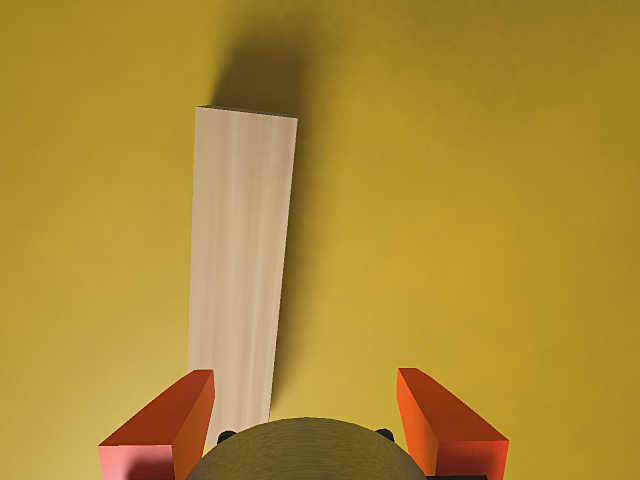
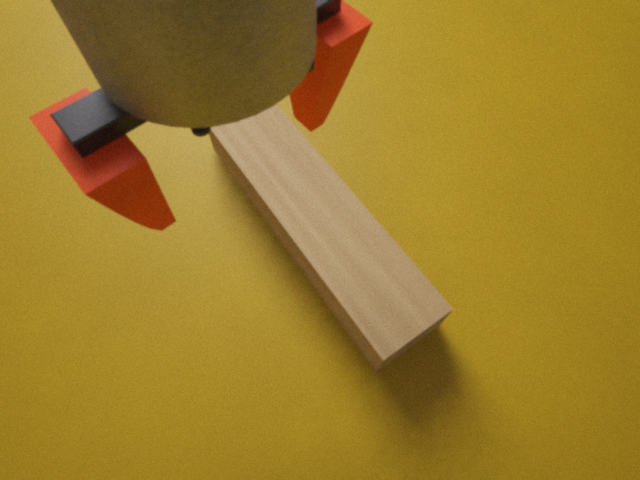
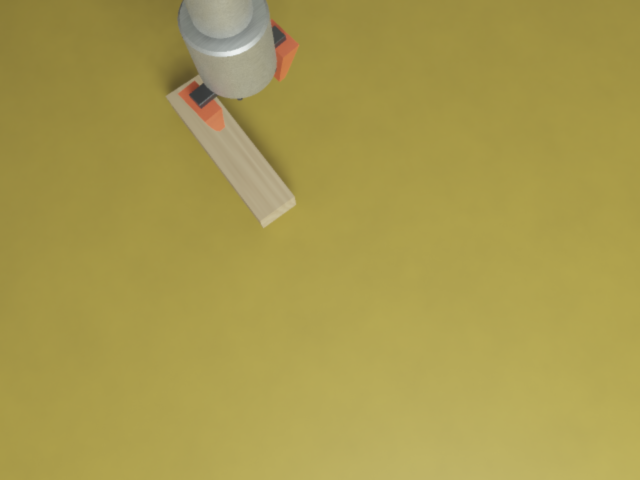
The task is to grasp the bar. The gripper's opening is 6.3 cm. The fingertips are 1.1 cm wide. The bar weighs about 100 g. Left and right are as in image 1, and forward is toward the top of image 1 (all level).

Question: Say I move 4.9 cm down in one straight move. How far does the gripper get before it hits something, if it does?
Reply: All the way

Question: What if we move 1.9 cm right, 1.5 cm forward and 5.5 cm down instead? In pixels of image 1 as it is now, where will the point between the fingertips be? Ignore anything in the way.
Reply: (348, 279)

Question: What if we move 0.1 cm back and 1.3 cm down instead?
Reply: (306, 362)

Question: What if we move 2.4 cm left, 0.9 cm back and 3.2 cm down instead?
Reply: (248, 354)

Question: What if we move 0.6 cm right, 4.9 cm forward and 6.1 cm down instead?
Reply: (318, 202)

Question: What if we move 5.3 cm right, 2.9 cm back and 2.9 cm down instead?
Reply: (432, 397)

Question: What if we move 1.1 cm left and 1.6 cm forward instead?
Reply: (271, 342)
